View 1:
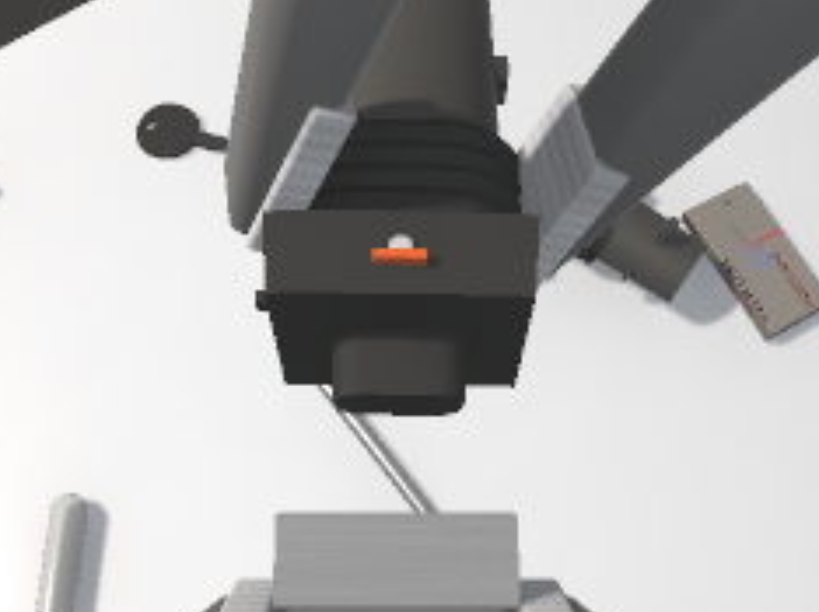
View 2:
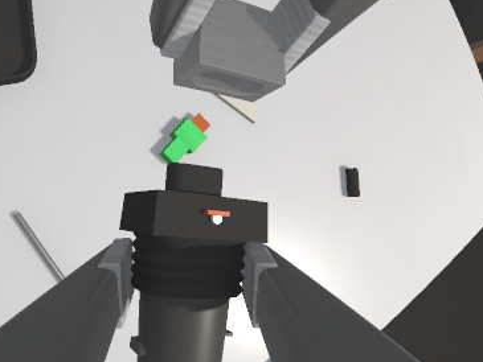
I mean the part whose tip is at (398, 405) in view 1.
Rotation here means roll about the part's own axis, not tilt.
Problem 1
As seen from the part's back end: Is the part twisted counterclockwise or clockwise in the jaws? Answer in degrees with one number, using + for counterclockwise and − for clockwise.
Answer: -24.7
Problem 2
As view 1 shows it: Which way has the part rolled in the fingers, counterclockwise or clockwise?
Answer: Counterclockwise
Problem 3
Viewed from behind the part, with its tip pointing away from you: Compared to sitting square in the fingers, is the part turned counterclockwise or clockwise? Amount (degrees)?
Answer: Clockwise, 24.7°
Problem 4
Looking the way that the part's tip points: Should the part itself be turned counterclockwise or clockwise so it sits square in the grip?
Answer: Counterclockwise
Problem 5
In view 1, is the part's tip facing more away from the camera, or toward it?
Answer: Toward
